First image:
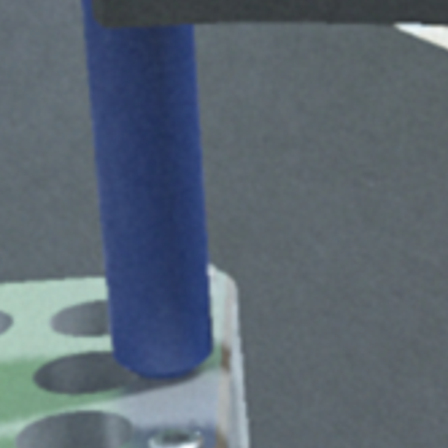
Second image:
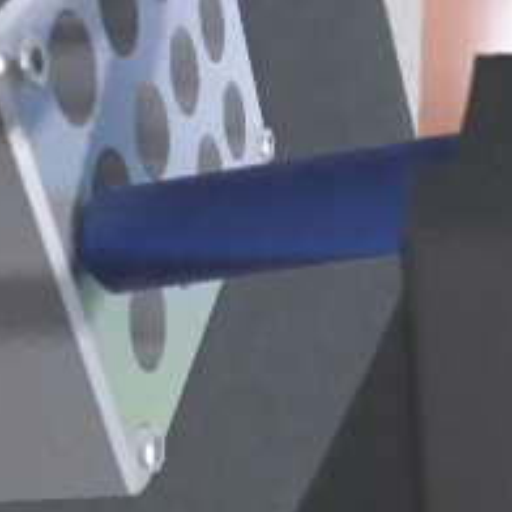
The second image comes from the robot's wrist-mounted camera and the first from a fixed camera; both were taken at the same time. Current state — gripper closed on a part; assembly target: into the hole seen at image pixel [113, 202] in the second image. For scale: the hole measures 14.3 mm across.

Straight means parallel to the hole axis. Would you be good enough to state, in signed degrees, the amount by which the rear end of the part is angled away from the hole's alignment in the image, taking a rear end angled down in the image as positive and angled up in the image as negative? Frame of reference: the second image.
-5°

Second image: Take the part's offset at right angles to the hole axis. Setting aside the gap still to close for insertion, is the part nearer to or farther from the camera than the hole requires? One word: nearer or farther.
nearer

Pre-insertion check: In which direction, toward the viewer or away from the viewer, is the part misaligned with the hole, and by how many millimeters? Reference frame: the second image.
Toward the viewer, 8.2 mm

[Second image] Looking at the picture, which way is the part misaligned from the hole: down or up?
Down

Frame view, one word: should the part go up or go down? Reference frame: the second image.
up

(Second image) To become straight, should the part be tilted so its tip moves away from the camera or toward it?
It should be tilted so its tip moves toward the camera.

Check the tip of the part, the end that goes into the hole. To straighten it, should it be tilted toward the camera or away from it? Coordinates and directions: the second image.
Toward the camera

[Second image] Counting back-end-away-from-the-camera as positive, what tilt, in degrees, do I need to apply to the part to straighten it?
5 degrees
